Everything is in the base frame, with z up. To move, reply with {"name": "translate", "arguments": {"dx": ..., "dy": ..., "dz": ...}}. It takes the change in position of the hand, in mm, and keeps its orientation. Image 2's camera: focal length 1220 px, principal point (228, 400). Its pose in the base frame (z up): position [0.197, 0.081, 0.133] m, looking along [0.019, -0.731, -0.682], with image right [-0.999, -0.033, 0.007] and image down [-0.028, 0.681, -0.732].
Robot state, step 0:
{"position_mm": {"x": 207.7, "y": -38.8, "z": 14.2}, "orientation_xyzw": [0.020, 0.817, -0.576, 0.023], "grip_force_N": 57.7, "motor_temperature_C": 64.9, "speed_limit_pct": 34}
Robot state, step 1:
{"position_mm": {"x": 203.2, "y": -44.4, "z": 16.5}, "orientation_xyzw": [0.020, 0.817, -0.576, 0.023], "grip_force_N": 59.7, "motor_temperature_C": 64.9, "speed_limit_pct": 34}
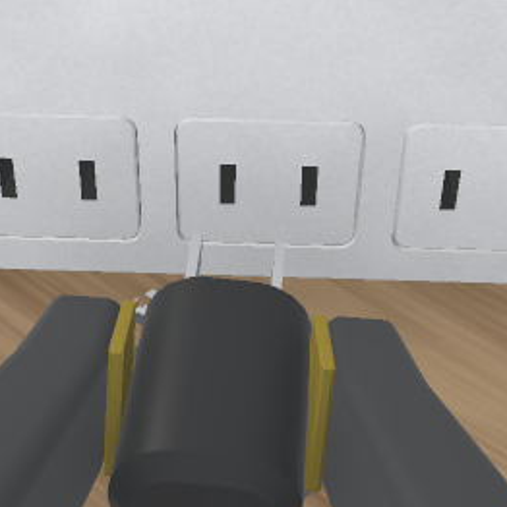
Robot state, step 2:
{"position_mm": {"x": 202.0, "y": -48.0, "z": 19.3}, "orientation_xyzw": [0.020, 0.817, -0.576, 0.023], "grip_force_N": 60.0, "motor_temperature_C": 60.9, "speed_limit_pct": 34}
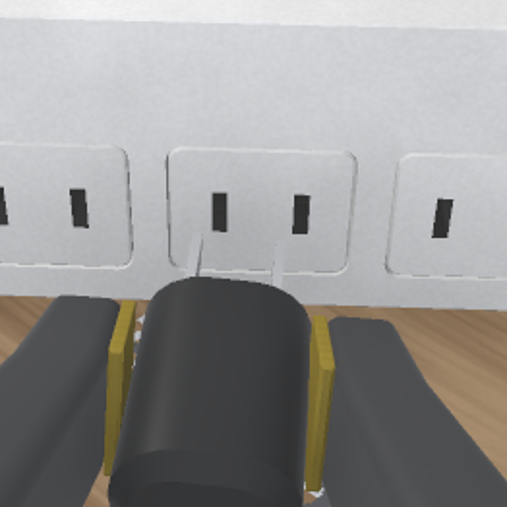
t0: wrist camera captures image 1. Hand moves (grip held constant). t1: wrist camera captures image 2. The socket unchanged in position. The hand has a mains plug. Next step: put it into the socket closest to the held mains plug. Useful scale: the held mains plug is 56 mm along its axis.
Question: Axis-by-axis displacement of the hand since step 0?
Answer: {"x": -5.7, "y": -9.2, "z": 5.1}
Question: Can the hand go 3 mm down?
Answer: {"name": "translate", "arguments": {"dx": 0.0, "dy": 0.0, "dz": -3.0}}
